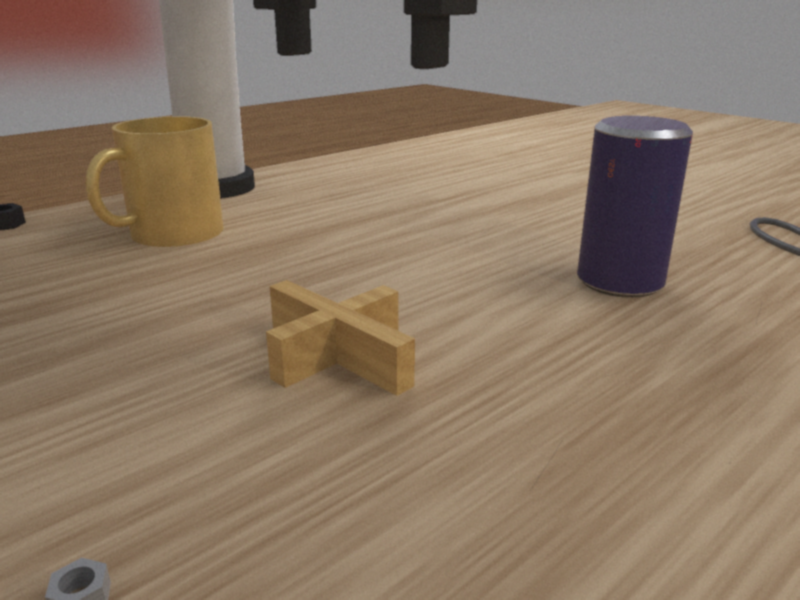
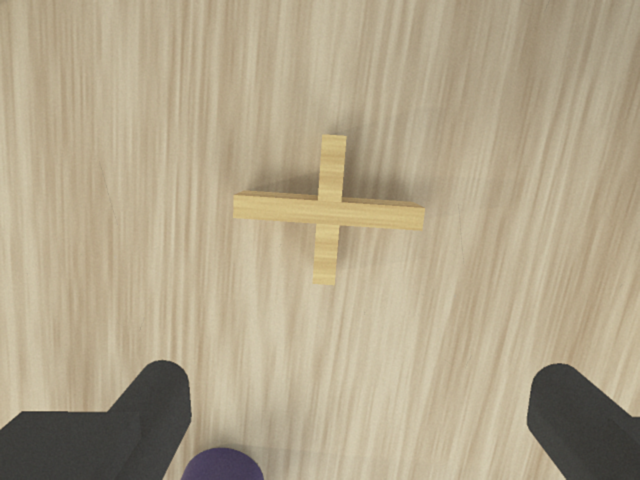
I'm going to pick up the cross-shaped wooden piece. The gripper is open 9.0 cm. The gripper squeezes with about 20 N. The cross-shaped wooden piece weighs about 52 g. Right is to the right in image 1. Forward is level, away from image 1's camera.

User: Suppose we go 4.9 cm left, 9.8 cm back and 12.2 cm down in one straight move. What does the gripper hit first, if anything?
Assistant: Nothing
